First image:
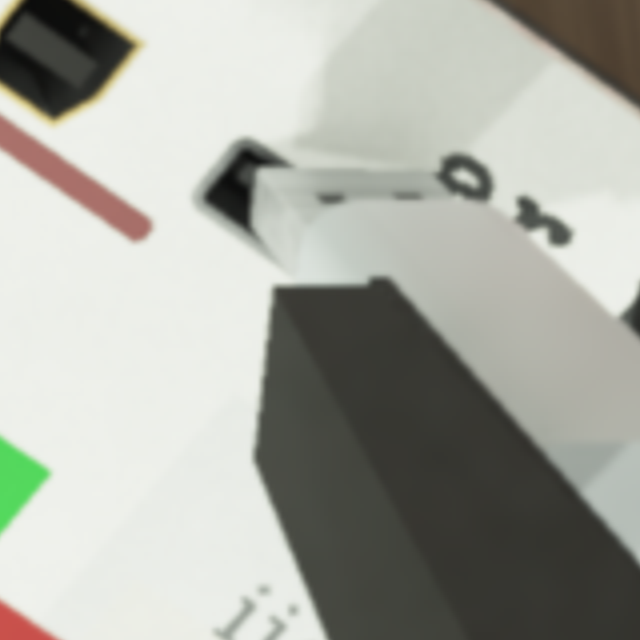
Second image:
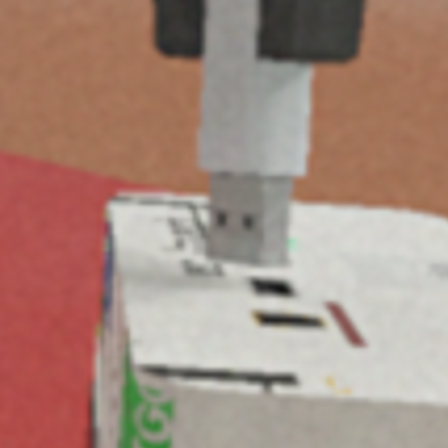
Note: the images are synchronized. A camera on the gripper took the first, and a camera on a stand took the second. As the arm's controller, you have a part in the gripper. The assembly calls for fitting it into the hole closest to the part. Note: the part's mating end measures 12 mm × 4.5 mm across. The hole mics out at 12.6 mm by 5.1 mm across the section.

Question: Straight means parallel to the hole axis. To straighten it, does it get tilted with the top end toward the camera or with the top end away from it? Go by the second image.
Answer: Top toward
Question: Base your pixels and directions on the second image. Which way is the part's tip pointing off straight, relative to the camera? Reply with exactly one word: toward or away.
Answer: toward
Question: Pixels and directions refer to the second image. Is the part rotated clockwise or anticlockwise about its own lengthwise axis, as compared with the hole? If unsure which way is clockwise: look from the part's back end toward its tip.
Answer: anticlockwise
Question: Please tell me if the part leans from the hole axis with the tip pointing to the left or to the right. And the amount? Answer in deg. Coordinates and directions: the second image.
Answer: 1.2° right
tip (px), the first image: (337, 197)
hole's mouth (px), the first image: (291, 220)
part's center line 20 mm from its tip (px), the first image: (453, 325)
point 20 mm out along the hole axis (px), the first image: (369, 333)
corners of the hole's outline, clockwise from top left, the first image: (243, 143), (385, 243), (338, 297), (198, 198)
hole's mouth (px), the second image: (272, 287)
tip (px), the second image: (245, 264)
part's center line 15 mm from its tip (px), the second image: (252, 150)
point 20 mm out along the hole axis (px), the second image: (283, 135)
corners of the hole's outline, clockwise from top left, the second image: (248, 277), (286, 279), (296, 298), (257, 295)
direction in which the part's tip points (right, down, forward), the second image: [-0.06, 1.00, -0.03]
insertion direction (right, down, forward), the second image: [-0.07, 0.99, 0.07]
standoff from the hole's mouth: 2.7 mm
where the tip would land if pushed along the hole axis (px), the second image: (244, 285)
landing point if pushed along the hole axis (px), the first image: (327, 184)
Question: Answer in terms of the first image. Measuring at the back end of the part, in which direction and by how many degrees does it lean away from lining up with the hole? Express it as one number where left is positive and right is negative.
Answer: -5.3°
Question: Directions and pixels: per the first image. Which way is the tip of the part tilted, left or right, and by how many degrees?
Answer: Left, 5.3 degrees
